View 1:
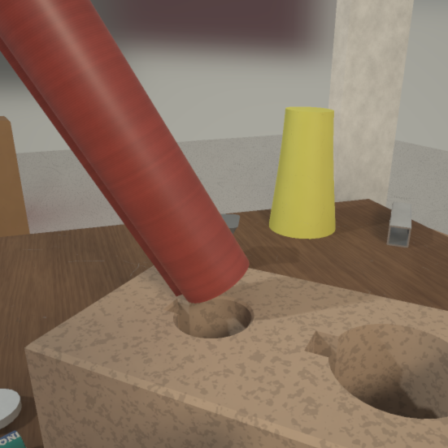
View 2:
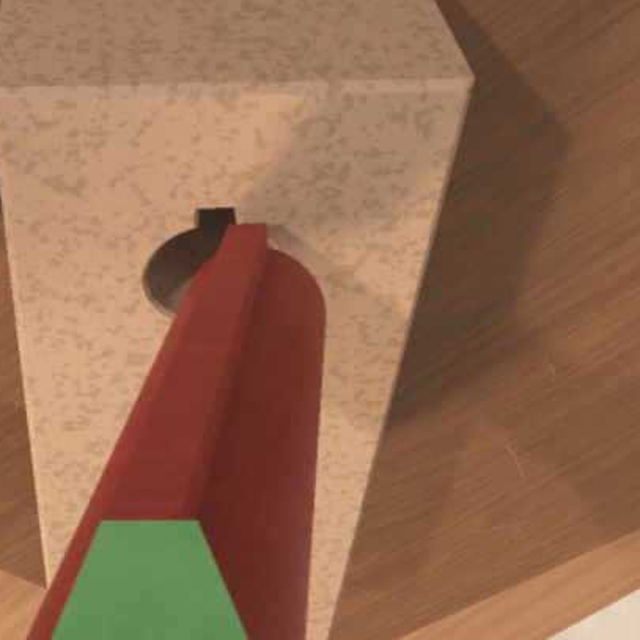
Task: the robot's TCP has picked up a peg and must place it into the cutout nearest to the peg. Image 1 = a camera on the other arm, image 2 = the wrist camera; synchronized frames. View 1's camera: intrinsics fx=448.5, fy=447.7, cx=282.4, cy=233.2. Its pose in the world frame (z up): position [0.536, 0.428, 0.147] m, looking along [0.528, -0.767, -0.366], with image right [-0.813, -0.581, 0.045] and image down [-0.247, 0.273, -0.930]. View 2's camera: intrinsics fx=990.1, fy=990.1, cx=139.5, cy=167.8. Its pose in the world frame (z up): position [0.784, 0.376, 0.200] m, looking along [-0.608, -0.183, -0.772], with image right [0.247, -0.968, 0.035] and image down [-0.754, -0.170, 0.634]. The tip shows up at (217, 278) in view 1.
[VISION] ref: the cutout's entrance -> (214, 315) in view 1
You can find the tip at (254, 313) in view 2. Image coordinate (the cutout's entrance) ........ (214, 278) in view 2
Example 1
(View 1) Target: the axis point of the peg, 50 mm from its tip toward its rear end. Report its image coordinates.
(145, 169)

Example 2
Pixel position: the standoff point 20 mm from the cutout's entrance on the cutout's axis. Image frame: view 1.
(213, 269)

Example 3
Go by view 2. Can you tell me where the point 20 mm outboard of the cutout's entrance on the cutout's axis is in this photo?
(224, 351)

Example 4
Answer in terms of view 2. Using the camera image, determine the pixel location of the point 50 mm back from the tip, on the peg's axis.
(224, 430)

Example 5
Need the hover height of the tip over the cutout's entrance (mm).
12.3 mm

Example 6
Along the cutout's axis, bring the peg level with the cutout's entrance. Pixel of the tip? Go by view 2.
(247, 269)

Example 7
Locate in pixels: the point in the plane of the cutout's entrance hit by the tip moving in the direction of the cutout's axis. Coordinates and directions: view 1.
(217, 305)

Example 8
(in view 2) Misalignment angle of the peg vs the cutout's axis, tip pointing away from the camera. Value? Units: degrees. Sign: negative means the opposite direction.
28

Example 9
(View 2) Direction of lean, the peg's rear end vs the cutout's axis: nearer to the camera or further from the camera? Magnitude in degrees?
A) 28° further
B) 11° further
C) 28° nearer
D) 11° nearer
C

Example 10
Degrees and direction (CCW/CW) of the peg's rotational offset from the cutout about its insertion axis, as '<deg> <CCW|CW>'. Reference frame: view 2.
8 CCW

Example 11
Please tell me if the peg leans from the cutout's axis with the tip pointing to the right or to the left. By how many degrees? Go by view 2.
Right, 9°

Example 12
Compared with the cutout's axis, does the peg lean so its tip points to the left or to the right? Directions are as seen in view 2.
Right

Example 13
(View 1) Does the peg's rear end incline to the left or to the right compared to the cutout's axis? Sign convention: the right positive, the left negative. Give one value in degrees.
-29

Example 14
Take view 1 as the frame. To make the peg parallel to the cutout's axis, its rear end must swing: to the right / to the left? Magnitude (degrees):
Right, 29°
